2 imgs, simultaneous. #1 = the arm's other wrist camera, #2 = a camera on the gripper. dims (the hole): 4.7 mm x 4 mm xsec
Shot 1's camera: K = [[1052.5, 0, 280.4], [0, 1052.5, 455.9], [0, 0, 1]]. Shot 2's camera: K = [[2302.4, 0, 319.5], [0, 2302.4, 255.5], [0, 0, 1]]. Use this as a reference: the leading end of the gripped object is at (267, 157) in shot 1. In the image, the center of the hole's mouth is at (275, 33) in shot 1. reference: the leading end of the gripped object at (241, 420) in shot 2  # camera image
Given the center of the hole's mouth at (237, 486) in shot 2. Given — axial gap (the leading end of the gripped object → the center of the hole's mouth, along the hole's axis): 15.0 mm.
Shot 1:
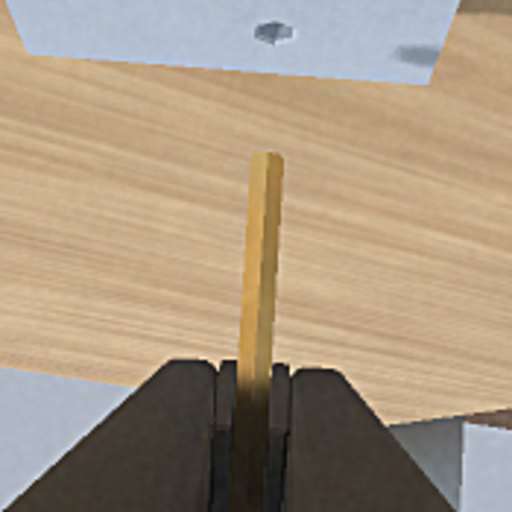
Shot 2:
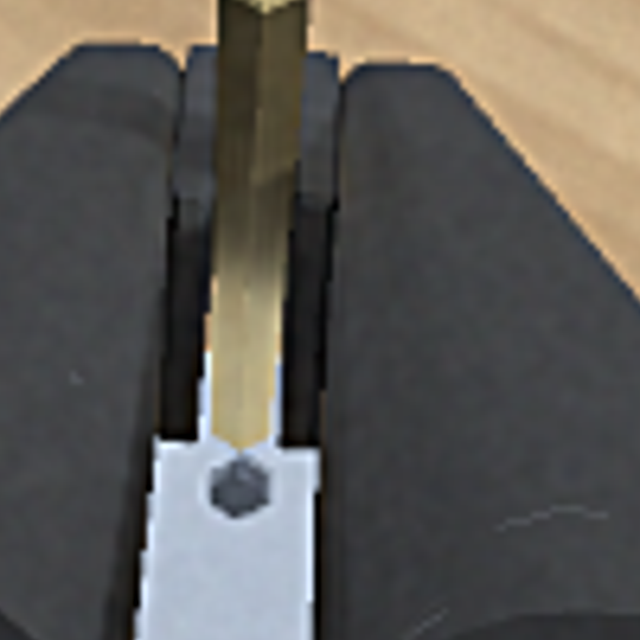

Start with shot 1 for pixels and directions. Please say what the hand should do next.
It's lined up and straight, so guide it straight in.
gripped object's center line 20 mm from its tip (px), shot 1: (256, 327)
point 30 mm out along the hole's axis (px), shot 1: (259, 284)
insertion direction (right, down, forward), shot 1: [0.06, -0.99, 0.11]
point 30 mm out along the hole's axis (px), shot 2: (246, 340)
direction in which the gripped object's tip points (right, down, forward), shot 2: [-0.05, 0.37, 0.93]
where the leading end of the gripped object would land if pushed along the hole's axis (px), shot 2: (237, 486)
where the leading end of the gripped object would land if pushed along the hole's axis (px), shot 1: (275, 33)
